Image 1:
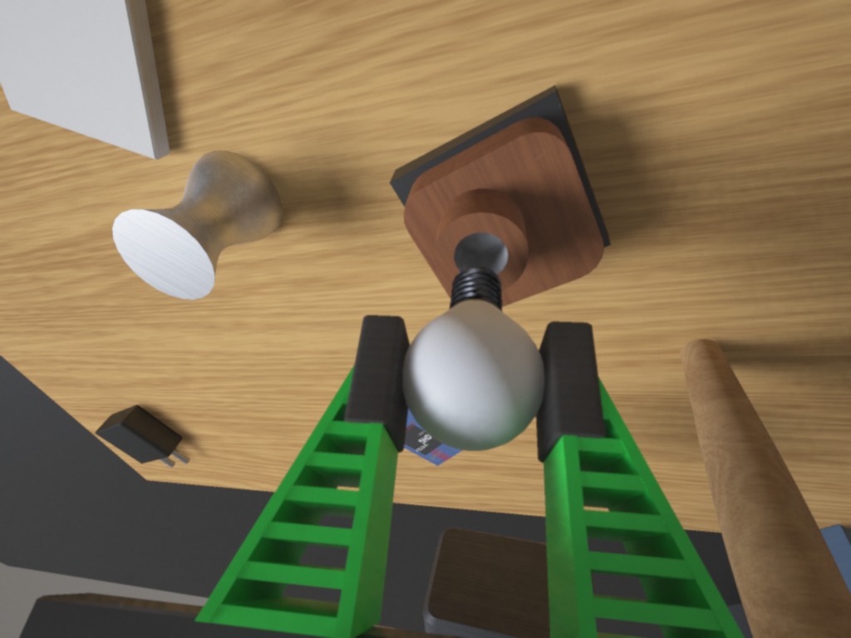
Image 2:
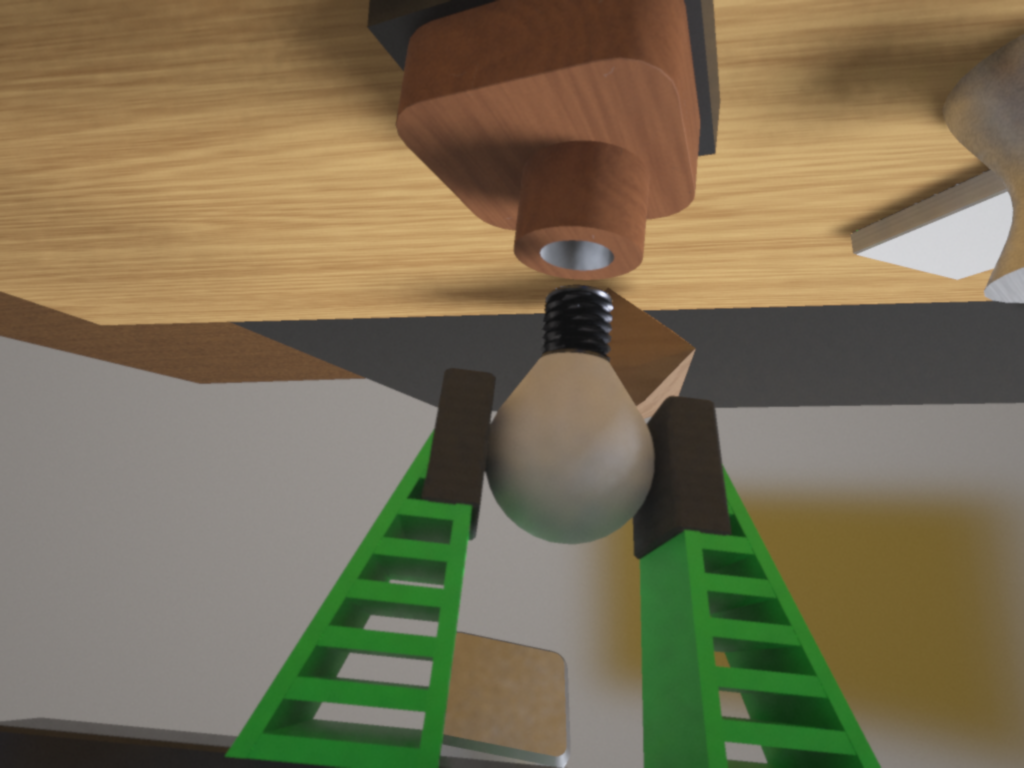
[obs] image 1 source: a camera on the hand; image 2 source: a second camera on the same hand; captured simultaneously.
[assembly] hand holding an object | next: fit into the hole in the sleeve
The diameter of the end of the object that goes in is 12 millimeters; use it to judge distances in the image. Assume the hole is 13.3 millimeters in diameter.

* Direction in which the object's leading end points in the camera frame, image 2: [0.10, -0.96, 0.26]
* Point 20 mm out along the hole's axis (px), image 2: [566, 363]
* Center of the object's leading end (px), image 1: [476, 285]

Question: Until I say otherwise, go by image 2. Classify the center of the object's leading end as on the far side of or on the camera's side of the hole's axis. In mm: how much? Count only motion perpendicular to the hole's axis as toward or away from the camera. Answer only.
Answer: 2.6 mm to the camera's side

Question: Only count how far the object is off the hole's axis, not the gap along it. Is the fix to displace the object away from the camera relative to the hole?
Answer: Yes
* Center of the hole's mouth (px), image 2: [577, 256]
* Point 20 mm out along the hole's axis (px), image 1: [479, 303]

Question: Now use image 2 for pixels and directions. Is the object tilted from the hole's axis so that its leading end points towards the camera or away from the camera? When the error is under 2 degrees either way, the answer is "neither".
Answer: Away

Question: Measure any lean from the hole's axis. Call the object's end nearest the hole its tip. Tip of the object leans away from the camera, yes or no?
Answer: Yes
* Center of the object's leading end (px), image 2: [578, 298]
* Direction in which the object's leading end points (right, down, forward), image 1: [0.12, -0.70, 0.71]

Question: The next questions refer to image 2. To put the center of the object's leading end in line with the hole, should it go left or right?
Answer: Left

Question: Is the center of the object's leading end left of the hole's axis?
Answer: No
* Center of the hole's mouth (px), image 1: [480, 256]

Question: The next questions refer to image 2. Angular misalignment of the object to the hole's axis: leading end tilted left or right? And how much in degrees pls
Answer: 1.5 degrees left

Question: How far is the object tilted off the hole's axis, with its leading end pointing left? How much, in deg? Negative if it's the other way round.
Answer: +1.5
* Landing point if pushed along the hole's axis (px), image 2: [583, 250]
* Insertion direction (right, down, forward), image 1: [0.11, -0.61, 0.78]
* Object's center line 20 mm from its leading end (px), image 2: [570, 410]
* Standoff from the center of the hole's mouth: 8.8 mm
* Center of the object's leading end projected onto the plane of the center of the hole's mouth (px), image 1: [477, 266]

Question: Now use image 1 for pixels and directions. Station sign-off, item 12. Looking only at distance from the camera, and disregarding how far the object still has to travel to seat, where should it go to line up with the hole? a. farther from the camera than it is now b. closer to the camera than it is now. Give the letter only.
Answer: b

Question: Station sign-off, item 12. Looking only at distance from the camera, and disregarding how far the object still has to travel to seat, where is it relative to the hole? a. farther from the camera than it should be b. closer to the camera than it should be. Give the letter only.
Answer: a
